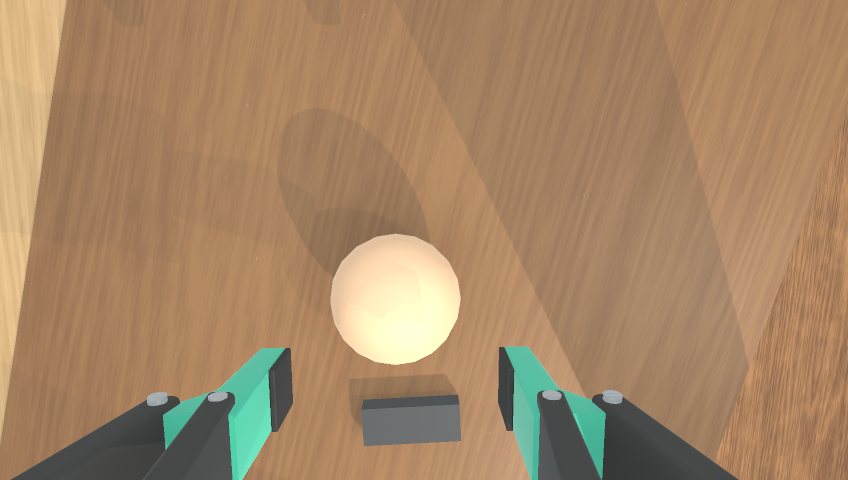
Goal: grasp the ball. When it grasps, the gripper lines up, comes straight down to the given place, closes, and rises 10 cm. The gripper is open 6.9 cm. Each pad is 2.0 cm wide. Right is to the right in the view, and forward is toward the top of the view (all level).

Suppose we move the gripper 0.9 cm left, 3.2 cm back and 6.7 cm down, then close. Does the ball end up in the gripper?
No.

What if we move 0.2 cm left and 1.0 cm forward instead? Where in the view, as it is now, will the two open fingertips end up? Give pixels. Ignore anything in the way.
(286, 348) and (494, 347)

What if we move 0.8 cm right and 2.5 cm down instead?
(330, 348) and (509, 347)
